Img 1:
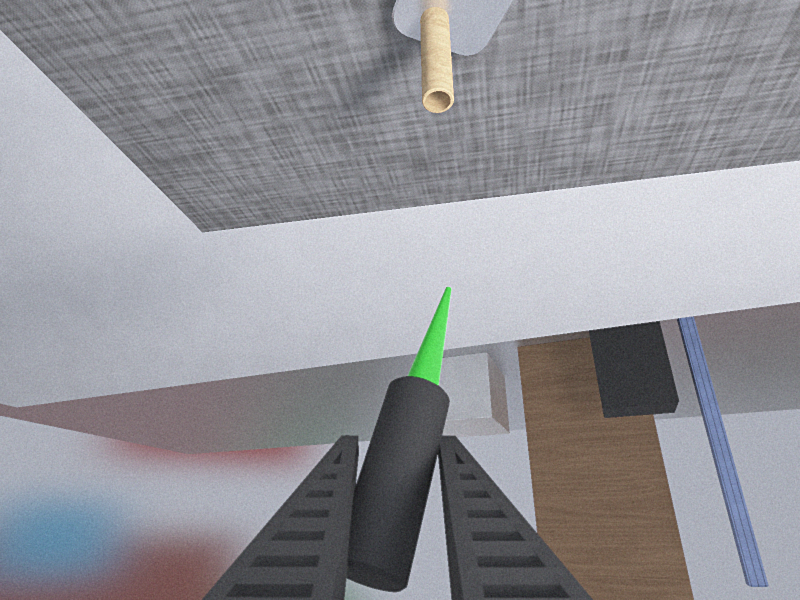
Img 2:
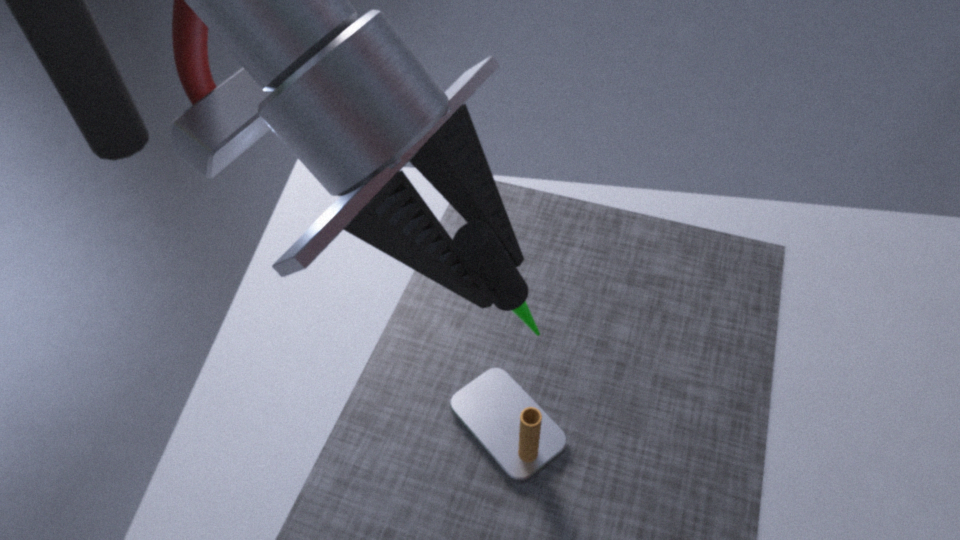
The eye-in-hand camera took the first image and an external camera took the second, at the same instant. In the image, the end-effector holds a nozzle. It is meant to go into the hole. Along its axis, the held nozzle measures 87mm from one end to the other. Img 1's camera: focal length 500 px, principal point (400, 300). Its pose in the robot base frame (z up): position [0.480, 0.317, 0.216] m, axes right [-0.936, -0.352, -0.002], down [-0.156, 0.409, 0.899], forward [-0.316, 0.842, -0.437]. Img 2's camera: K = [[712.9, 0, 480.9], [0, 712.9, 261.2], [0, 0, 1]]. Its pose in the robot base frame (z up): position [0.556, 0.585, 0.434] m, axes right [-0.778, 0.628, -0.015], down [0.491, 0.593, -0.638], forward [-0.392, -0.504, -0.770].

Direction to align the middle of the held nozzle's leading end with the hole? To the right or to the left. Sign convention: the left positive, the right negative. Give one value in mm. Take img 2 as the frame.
0.1
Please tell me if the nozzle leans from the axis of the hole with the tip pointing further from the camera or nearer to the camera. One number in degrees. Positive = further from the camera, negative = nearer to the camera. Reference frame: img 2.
8
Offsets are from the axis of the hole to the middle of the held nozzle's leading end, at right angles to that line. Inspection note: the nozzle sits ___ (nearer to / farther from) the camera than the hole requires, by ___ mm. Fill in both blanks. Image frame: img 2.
Farther from, 0.8 mm
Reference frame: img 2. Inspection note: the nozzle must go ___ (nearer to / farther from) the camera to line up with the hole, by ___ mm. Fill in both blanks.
Nearer to, 0.8 mm
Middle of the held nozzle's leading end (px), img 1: (448, 288)
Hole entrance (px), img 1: (437, 101)
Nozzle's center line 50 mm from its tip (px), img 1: (410, 424)
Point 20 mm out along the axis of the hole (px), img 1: (439, 139)
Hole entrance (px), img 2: (531, 416)
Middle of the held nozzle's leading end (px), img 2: (538, 334)
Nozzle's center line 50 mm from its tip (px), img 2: (503, 283)
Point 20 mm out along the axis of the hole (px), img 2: (532, 399)
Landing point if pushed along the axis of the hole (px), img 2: (531, 415)
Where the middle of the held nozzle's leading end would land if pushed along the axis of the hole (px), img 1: (440, 100)
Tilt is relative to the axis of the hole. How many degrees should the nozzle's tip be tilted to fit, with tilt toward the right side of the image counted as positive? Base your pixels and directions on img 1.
-13°
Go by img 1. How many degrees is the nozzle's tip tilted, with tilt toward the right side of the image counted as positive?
13°
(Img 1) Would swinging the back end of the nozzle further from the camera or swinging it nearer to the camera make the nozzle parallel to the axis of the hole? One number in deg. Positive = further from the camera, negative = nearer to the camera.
17
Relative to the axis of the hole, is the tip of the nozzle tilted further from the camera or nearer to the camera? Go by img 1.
Further
